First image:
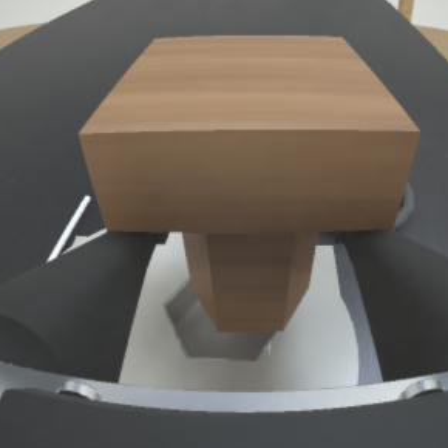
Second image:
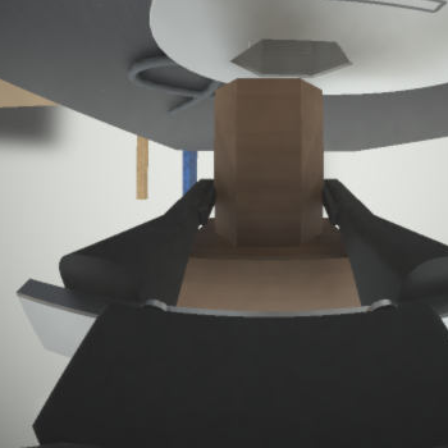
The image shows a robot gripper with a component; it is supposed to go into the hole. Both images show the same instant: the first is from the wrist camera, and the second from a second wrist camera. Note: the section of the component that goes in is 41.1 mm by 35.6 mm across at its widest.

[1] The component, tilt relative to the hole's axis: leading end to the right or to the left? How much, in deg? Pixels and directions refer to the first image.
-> 0°
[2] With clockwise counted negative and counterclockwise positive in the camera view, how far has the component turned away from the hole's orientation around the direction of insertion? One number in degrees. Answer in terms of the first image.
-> +2°
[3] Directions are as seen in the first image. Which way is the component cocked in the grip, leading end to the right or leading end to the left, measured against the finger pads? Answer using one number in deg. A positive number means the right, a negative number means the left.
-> 0
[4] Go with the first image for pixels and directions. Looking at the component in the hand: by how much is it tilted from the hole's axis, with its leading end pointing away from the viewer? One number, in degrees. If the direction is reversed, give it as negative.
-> -2
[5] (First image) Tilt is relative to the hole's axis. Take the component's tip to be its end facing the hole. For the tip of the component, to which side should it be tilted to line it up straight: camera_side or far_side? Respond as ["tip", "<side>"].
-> ["tip", "far_side"]
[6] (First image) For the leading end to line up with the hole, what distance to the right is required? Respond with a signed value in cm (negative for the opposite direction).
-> -0.9
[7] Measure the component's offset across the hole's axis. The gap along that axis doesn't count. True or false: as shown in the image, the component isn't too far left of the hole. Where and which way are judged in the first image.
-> True
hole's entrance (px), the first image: (225, 309)
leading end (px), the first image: (250, 288)
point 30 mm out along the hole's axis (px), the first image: (220, 257)
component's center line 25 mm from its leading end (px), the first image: (250, 238)
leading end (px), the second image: (268, 89)
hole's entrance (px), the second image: (292, 61)
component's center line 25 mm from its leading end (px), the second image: (268, 155)
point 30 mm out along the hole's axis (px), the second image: (293, 140)
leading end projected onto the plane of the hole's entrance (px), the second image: (268, 63)
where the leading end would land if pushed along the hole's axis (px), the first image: (250, 304)
